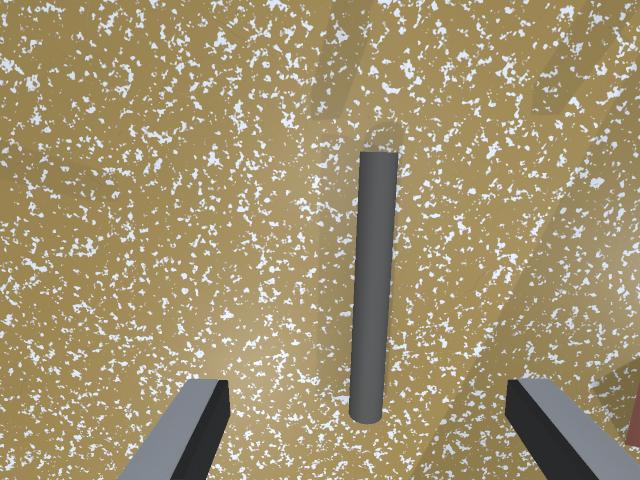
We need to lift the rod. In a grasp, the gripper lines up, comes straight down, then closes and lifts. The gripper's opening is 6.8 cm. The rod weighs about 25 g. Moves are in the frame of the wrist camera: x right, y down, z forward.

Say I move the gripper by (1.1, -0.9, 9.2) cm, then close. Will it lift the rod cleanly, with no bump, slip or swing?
Yes.

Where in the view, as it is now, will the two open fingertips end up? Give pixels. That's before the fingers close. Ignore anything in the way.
(295, 304) and (438, 303)

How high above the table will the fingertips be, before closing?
0.5 cm
